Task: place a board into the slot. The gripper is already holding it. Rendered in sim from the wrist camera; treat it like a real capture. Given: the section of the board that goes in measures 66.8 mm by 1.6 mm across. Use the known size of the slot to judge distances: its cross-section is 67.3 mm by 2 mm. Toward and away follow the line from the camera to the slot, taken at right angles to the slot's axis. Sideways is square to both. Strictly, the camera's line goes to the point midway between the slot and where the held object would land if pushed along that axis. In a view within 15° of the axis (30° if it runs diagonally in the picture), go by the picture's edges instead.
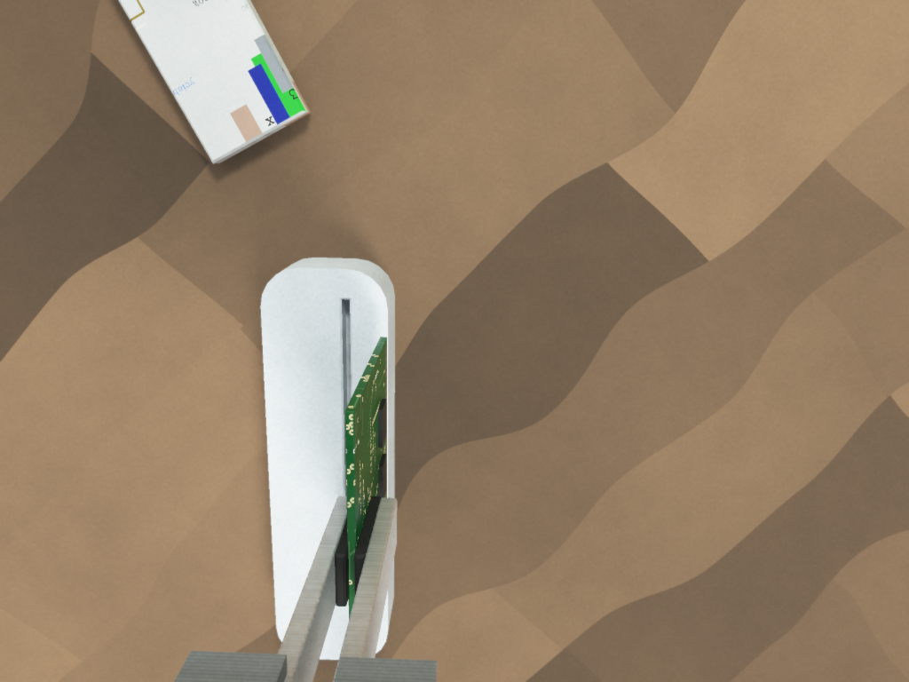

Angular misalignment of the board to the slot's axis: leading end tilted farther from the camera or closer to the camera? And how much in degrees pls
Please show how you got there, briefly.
If it were straight, the board would be seen about 26° from end-on
It's seen about 27° from end-on
Its back end leans 27 - 26 = 1° farther from the camera, so its leading end points closer to the camera
So: closer, 1°

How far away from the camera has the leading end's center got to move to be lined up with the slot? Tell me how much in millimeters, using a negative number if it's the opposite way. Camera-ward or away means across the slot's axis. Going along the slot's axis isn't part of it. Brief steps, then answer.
Leading end at [384, 462], slot at [347, 424]
Gap along the axis ≈ 8.6 mm
Pushed straight in, it lands at [388, 448]
Its miss has a component of 9.3 px farther from the camera
Scale that way ≈ 3.47 px/mm
Offset = 9.3 / 3.47 = 2.7 mm
So: -2.7

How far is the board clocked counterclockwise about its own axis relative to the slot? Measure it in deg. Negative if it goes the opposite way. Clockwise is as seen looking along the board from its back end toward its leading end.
0
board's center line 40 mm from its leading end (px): [359, 550]
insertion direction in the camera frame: [0.03, -0.27, 0.96]
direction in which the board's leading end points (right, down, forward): [0.03, -0.27, 0.96]
